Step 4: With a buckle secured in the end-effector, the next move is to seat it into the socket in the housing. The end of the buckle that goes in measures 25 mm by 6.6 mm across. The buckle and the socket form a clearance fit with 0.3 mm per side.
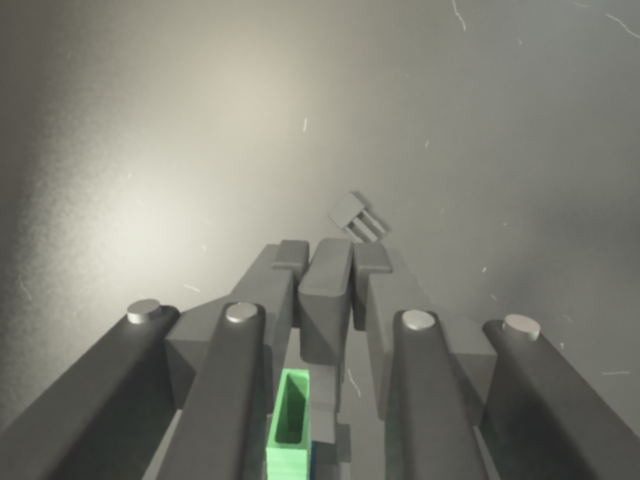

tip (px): x=328, y=405
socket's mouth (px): x=293, y=404
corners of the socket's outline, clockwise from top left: x=286, y=372, x=308, y=373, x=301, y=444, x=273, y=443
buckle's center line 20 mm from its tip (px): x=329, y=347
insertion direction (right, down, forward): [-0.02, 0.94, 0.35]
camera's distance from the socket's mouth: 11.1 cm
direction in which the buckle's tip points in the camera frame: [0.00, 0.93, 0.37]
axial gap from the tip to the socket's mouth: 2.9 mm
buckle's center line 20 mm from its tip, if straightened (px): x=331, y=346
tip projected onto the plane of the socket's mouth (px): x=328, y=413
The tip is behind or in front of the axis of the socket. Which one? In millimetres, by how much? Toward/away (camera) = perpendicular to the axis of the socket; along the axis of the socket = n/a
3.1 mm in front
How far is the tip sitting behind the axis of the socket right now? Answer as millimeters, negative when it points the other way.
-3.1
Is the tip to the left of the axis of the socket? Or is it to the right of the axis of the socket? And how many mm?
10.2 mm right
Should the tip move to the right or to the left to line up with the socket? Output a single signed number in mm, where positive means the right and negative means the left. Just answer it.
-10.2
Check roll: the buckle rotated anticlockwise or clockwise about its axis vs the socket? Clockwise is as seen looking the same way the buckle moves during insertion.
clockwise
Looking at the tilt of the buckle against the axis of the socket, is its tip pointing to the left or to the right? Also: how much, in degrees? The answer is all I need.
1° right
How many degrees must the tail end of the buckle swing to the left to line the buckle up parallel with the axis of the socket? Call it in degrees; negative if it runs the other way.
-1
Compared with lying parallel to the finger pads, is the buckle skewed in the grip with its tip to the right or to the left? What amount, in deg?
1° right
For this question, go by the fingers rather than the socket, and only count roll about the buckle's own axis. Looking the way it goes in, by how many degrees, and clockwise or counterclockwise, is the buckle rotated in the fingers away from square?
It's rotated 7° clockwise away from square.
